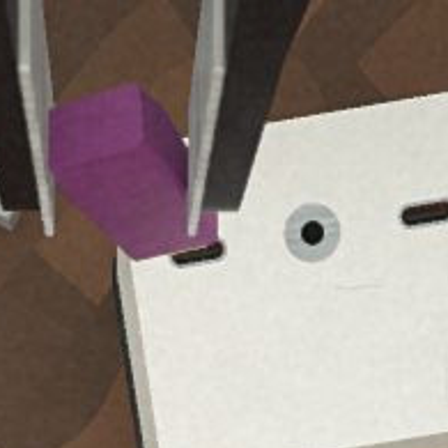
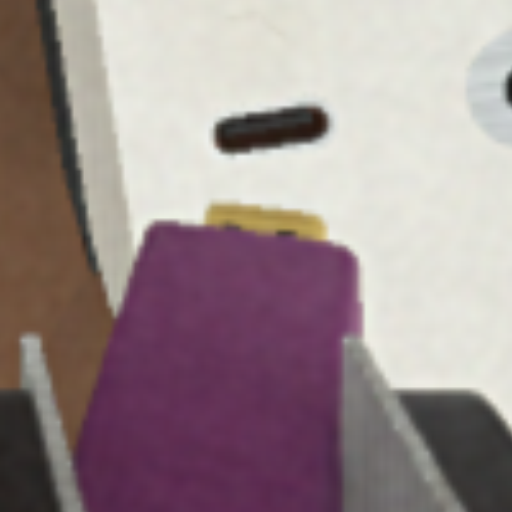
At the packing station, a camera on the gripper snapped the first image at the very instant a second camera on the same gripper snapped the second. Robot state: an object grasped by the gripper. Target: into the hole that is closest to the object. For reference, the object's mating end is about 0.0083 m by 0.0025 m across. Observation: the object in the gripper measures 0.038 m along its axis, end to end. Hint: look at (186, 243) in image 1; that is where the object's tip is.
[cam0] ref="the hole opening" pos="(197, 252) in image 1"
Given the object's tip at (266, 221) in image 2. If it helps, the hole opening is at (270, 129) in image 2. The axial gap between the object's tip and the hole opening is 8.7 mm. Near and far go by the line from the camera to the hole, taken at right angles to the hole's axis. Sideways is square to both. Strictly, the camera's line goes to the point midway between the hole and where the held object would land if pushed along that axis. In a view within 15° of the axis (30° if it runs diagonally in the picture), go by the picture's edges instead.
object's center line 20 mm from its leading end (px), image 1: (144, 191)
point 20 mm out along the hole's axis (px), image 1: (211, 193)
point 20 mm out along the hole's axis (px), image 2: (353, 287)
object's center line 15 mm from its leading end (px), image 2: (236, 359)
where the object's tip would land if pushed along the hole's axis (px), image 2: (235, 157)
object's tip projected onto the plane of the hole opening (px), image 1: (182, 266)
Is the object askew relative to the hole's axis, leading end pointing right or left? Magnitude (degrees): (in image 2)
20.3 deg right
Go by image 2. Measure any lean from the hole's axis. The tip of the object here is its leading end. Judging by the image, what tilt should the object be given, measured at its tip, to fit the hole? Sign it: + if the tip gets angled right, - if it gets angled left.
-20.3°
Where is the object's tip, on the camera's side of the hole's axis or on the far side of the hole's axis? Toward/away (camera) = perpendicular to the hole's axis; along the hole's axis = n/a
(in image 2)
far side
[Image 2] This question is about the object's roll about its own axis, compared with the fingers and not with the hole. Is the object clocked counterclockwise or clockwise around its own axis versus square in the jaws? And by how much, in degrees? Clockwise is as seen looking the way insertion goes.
5.3 deg counterclockwise
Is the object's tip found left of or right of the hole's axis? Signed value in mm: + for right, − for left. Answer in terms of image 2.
-3.2
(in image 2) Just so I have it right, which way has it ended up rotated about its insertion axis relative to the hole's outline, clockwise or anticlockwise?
Clockwise
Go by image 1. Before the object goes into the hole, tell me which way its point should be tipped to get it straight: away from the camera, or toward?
Toward
